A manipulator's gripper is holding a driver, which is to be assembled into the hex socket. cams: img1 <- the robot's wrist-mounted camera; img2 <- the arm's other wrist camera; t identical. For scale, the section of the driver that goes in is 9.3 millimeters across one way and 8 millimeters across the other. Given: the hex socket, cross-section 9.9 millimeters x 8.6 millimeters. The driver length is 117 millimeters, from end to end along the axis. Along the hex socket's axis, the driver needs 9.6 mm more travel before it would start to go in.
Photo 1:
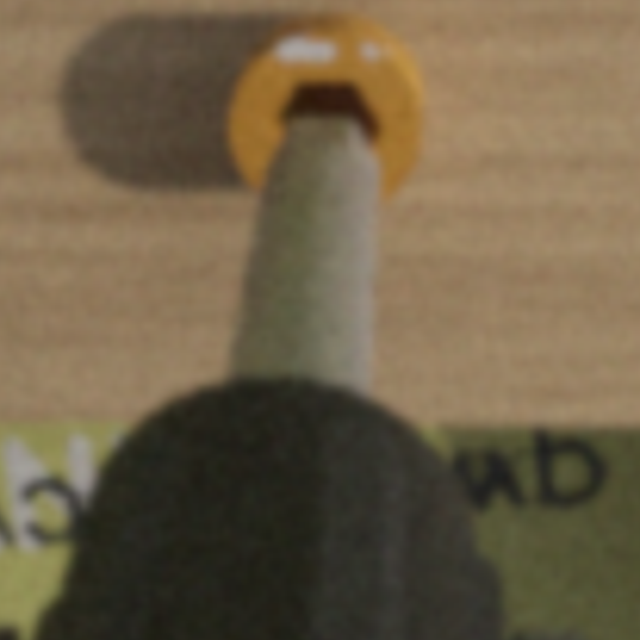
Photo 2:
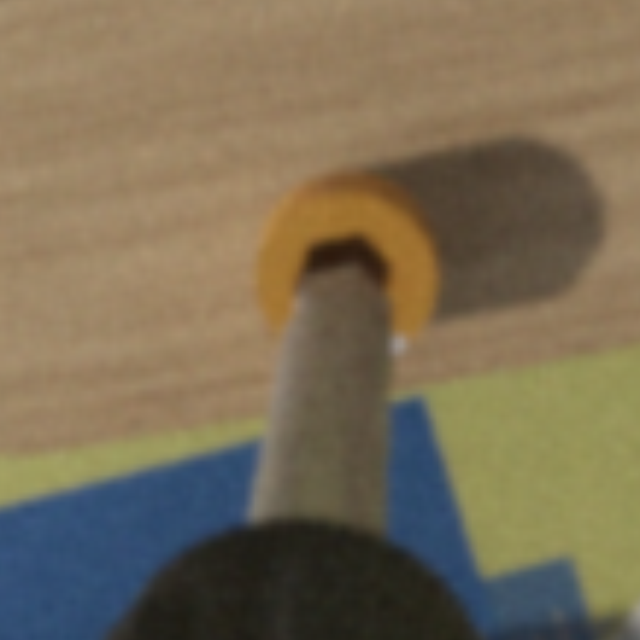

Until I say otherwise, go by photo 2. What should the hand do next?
It's lined up and straight, so slide it straight in.
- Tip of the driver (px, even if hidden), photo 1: (322, 162)
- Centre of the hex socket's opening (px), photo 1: (326, 128)
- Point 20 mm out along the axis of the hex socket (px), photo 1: (318, 199)
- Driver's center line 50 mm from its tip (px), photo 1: (296, 392)
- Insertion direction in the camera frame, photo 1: [0.00, -0.22, 0.98]
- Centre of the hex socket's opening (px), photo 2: (345, 281)
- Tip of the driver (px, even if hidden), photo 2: (341, 310)
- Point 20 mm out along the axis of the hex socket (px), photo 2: (338, 349)
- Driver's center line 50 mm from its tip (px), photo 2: (317, 530)
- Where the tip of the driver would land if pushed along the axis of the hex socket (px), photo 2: (345, 279)
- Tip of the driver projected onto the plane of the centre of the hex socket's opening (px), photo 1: (326, 129)
